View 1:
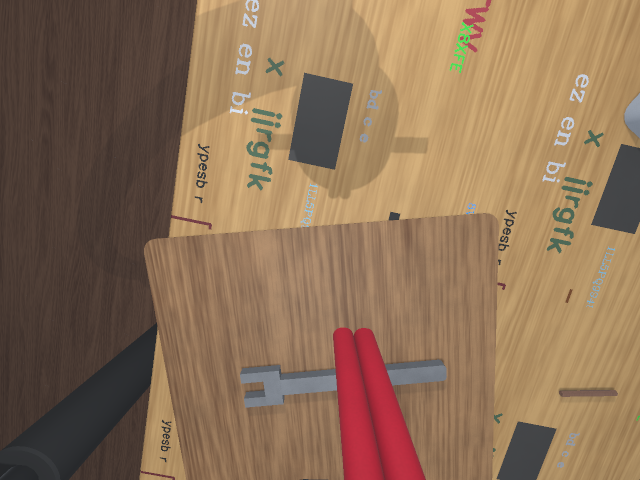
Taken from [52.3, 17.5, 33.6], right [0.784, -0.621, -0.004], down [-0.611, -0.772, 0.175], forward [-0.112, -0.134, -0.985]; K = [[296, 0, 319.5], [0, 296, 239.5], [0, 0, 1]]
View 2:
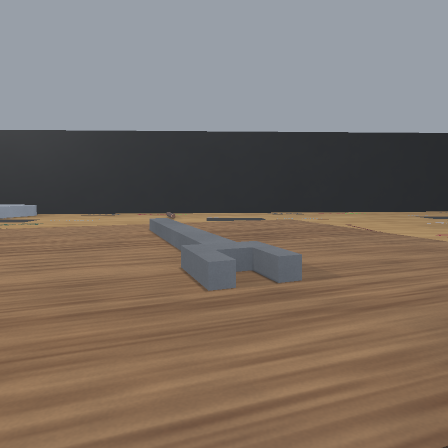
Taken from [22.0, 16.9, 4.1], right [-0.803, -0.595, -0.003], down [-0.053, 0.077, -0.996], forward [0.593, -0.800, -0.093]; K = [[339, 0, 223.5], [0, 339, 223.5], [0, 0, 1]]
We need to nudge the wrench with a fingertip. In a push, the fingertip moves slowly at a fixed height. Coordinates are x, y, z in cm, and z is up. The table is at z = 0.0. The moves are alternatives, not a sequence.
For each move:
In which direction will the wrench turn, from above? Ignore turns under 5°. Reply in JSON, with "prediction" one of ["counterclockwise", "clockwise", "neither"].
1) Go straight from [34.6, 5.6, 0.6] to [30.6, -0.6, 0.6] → {"prediction": "counterclockwise"}
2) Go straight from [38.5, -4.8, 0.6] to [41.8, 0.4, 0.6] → {"prediction": "counterclockwise"}
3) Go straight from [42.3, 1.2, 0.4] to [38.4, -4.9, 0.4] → {"prediction": "clockwise"}
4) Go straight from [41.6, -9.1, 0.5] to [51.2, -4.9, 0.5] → {"prediction": "counterclockwise"}
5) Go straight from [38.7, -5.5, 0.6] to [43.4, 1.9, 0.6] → {"prediction": "counterclockwise"}
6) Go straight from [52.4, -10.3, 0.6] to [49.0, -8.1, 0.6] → {"prediction": "neither"}
